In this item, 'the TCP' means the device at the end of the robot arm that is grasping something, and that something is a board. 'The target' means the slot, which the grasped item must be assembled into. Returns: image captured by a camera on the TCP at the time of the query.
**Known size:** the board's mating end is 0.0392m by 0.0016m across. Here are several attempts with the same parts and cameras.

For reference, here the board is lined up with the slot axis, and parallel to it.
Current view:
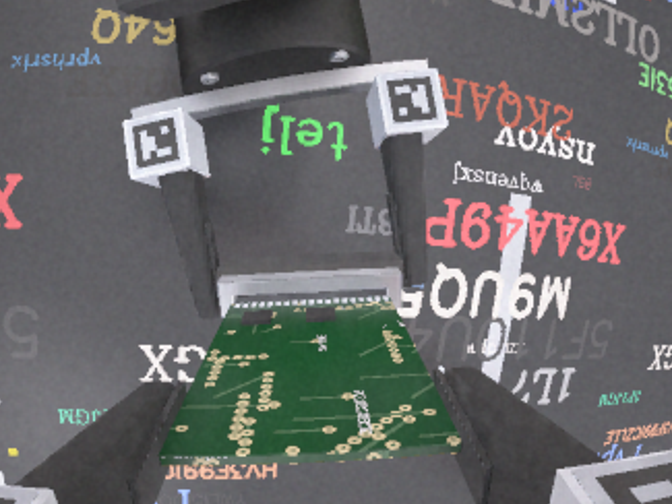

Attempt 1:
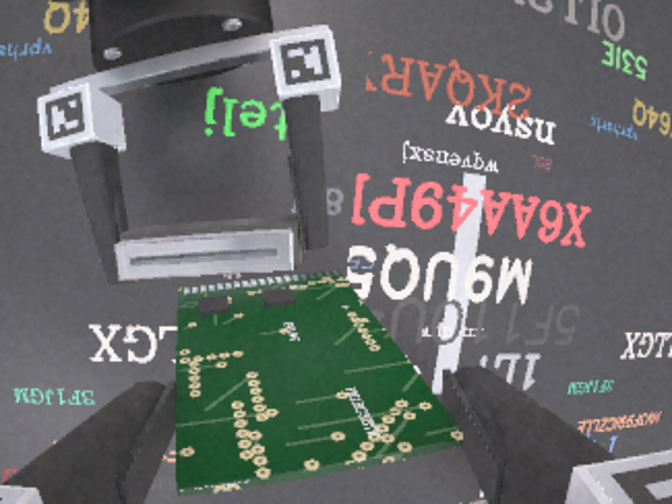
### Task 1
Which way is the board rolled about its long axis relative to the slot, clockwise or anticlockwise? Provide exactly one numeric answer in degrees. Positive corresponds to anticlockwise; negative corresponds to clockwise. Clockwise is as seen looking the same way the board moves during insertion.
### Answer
0
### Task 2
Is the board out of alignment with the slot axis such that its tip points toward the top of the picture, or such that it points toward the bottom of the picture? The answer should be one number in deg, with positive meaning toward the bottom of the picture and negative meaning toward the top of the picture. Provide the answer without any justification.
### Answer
-7
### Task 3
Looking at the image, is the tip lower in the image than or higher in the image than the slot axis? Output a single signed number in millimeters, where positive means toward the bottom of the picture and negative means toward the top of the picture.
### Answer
+4
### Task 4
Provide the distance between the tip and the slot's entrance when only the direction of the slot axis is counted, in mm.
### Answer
10

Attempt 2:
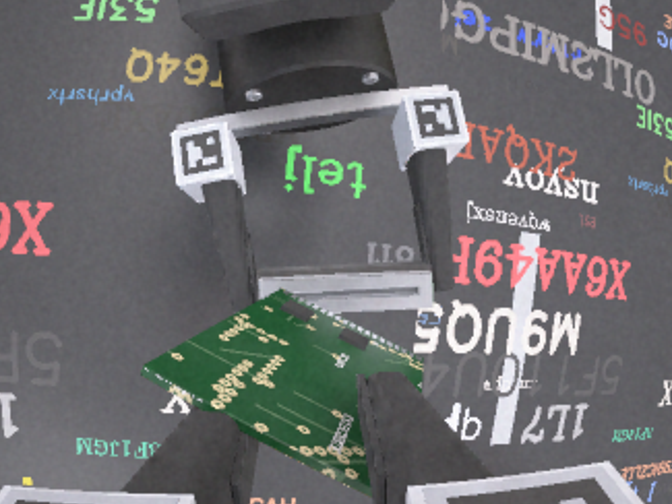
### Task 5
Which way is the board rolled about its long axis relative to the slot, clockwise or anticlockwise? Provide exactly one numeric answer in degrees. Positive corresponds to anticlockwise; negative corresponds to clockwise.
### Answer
-27
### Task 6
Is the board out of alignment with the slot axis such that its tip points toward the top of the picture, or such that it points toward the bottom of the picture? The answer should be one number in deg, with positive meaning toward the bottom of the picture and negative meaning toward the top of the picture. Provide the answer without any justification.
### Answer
-1
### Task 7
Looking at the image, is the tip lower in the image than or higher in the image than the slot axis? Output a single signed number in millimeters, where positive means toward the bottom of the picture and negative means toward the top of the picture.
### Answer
+6
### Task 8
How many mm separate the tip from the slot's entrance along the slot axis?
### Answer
Can't tell exactly when looking along the axis: roughly 7 to 23 mm. A side view would help.

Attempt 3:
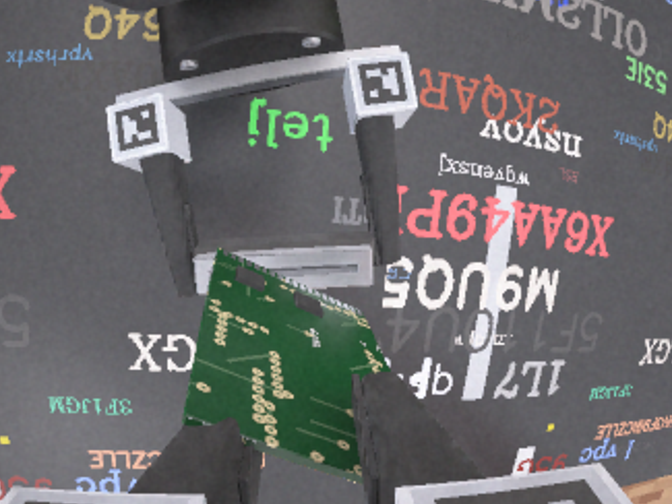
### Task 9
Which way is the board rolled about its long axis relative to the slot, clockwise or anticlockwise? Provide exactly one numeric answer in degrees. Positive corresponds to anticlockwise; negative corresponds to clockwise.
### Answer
-30
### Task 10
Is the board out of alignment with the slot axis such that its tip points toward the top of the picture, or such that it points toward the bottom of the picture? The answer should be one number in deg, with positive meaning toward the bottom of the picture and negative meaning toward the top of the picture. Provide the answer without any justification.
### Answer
-7
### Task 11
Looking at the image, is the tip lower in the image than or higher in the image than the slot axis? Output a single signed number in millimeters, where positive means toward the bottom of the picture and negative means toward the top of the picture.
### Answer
0
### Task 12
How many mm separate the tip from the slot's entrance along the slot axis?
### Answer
Can't tell exactly when looking along the axis: roughly 6 to 20 mm. A side view would help.

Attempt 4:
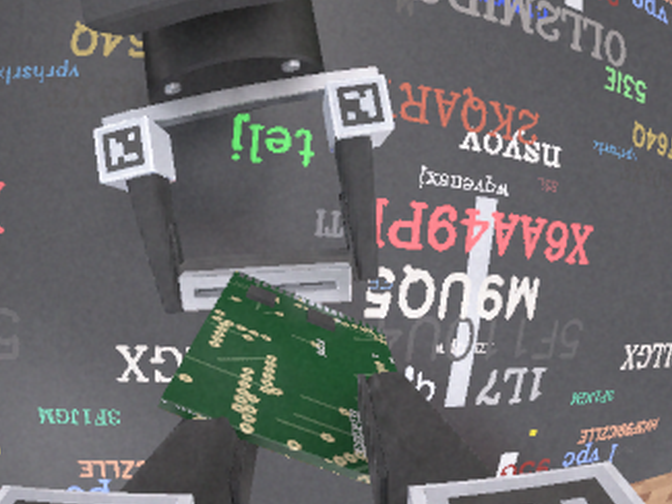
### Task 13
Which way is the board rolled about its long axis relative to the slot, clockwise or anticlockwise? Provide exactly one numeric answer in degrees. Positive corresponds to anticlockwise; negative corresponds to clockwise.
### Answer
-26
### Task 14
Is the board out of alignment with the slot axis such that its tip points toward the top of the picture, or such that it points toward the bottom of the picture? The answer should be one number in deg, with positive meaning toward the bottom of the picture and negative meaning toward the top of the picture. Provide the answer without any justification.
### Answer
-1
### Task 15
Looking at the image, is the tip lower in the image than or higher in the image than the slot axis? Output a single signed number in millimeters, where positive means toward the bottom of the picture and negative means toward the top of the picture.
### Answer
0
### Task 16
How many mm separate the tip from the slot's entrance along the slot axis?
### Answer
Can't tell exactly when looking along the axis: roughly 9 to 25 mm. A side view would help.

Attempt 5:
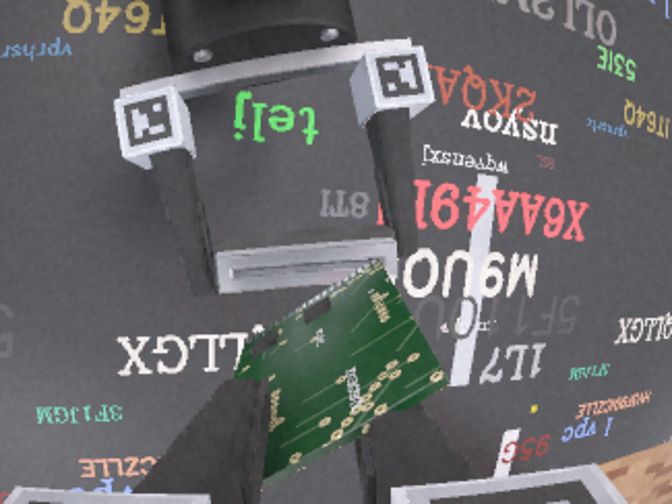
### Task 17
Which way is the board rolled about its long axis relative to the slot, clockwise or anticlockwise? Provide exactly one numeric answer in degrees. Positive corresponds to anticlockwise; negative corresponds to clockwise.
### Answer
+30
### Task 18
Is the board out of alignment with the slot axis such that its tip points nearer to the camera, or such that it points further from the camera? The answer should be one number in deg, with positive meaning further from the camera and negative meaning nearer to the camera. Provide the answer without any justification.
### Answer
+2
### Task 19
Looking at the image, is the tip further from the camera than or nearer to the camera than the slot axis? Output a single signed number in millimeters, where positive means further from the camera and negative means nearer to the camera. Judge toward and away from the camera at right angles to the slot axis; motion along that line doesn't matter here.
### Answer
+6
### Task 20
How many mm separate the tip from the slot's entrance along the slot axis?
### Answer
Can't tell exactly when looking along the axis: roughly 3 to 18 mm. A side view would help.
